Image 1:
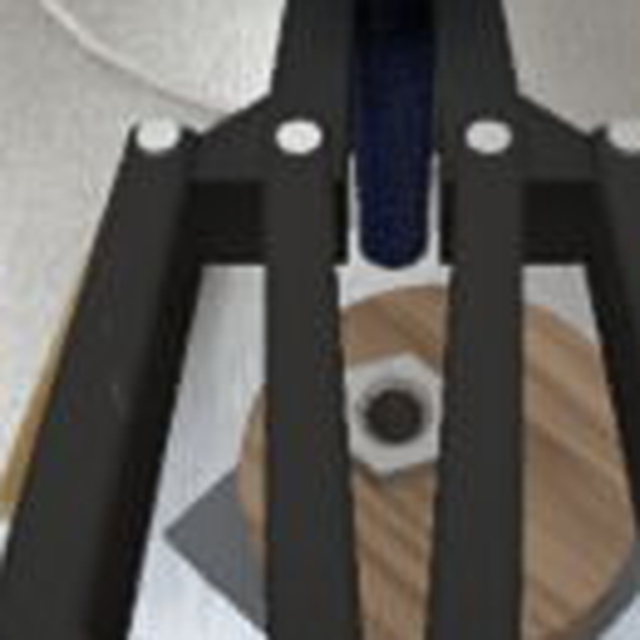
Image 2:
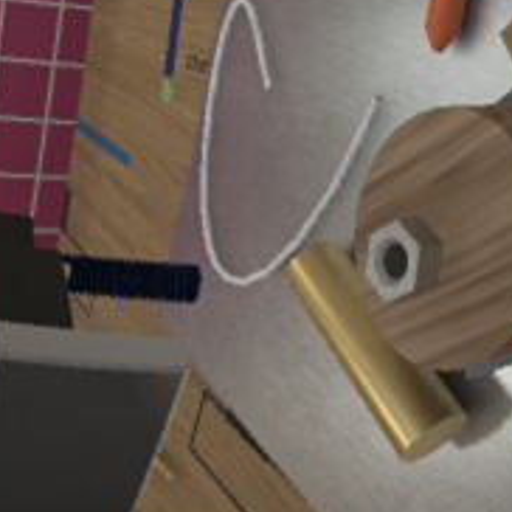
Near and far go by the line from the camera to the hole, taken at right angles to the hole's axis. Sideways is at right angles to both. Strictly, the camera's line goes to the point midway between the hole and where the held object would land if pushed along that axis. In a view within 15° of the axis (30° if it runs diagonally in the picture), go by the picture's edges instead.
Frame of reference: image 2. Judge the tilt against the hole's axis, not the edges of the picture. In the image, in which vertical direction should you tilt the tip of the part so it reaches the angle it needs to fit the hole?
Up
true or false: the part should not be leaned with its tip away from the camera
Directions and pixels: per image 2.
false
